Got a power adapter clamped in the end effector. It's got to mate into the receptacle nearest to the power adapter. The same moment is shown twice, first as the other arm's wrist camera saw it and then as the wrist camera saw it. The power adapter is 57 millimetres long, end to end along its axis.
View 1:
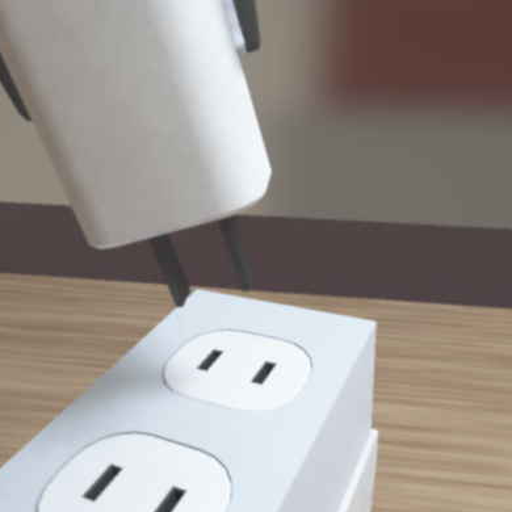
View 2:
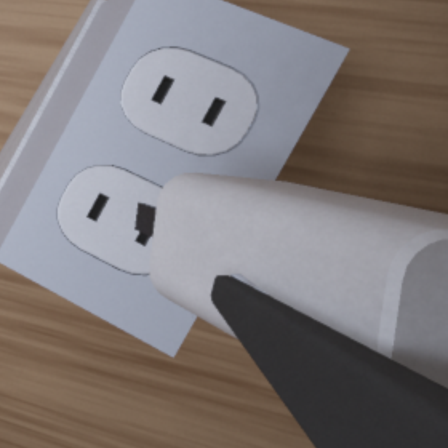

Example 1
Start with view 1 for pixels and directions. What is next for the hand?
Swing the power adapter's rear end 11.7 degrees right and 6.6 degrees towards the camera, pivoting on its leading end. Turn it 21.3 degrees clockwise, as seen from its rear end. Shift the power adapter 2 mm right and 3 mm away from the camera. Then guide it straight in.
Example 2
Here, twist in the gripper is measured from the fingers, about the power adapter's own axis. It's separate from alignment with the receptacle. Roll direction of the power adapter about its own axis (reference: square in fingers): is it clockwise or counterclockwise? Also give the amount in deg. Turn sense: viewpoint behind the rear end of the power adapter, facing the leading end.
7.0 degrees clockwise
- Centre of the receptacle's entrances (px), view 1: (236, 366)
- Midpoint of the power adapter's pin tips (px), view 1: (216, 292)
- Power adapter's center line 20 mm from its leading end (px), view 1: (178, 189)
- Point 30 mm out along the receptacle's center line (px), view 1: (220, 233)
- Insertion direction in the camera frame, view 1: [0.07, 0.85, 0.53]
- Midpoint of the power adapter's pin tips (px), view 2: (166, 218)
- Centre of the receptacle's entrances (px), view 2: (122, 219)
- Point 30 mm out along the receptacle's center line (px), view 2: (181, 242)
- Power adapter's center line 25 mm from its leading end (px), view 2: (267, 255)
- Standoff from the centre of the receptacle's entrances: 20 mm
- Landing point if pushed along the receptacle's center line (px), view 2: (129, 206)
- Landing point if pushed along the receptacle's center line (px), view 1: (227, 376)
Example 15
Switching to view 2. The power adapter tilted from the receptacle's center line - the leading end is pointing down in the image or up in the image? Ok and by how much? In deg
0.9 degrees up
